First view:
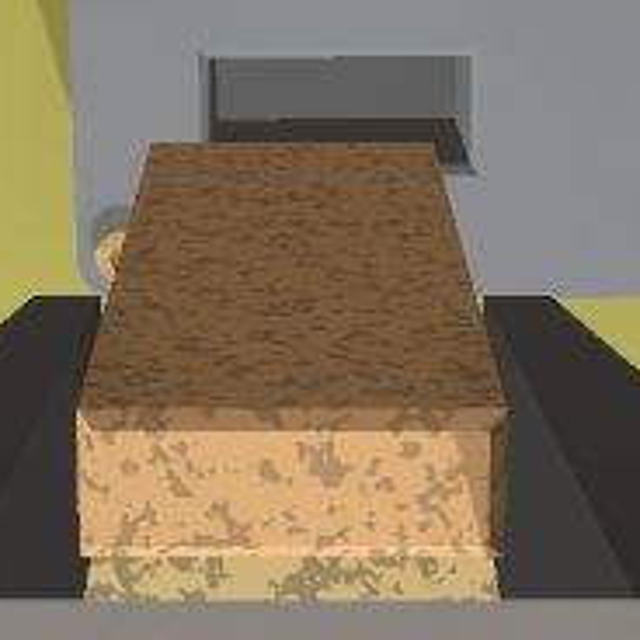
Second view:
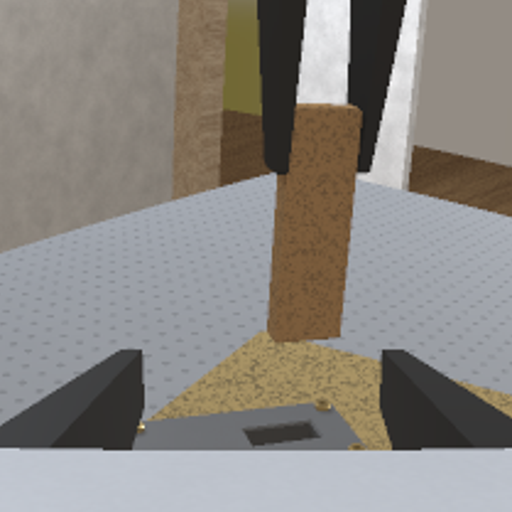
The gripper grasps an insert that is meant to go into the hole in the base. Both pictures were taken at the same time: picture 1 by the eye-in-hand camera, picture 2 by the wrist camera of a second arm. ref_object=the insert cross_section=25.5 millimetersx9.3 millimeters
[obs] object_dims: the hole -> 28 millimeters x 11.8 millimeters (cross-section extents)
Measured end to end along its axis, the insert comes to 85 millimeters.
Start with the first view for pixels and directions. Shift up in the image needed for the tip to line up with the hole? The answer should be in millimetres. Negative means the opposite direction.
-0.2
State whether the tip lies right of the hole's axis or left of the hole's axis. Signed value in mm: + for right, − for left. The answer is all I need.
-5.1
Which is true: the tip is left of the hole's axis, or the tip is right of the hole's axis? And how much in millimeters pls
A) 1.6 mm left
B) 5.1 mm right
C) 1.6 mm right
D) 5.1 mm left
D
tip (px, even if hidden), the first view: [292, 190]
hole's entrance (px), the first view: [340, 113]
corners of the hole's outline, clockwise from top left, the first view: [207, 59], [472, 56], [471, 166], [209, 169]
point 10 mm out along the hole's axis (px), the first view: [341, 130]
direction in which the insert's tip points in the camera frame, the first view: [0.00, -0.27, 0.96]
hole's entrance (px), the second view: [282, 432]
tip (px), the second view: [303, 336]
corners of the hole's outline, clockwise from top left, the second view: [243, 429], [310, 421], [321, 436], [252, 444]
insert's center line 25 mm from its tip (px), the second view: [308, 273]
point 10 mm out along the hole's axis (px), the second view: [284, 410]
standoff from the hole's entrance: 40.6 mm
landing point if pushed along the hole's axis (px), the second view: [294, 431]
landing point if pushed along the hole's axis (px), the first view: [292, 111]
